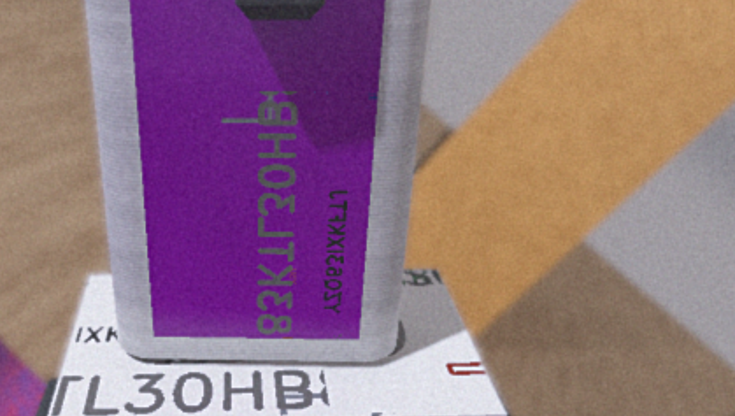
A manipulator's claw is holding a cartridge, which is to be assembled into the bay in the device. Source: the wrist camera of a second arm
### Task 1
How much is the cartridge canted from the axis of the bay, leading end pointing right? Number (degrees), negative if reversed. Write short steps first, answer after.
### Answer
Leading end at (257, 338)
30 mm back along its center line: (257, 151)
If it were straight, that would be at (258, 151)
The difference has a component of 0.5 px left
At about 7.8 px/mm, that's 0.5 / 7.8 = 0.1 mm
Its tail end leans asin(0.1 / 30) = 0° that way
Final answer: 0
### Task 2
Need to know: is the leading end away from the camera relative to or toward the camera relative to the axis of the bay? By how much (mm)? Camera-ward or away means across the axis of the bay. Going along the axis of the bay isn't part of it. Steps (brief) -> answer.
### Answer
Leading end at (257, 338), bay at (264, 330)
Gap along the axis ≈ 0.2 mm
Pushed straight in, it lands at (257, 339)
Its miss has a component of 9.5 px toward the camera
Scale that way ≈ 4.42 px/mm
Offset = 9.5 / 4.42 = 2.1 mm
Final answer: Toward, 2.1 mm
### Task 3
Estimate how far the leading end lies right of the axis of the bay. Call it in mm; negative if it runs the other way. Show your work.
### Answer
Leading end at (257, 338), bay at (264, 330)
Gap along the axis ≈ 0.2 mm
Pushed straight in, it lands at (257, 339)
Its miss has a component of 7.7 px left
Scale that way ≈ 6.81 px/mm
Offset = 7.7 / 6.81 = 1.1 mm
Final answer: -1.1
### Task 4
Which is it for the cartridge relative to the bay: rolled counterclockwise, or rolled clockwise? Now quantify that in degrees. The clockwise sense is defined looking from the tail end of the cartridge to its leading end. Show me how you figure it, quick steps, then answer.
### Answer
Across its leading end, its midline runs from (130, 336) to (384, 340)
Matched to the bay, that would run from (128, 342) to (383, 335)
So it's rolled about 4° clockwise
Final answer: Clockwise, 4°
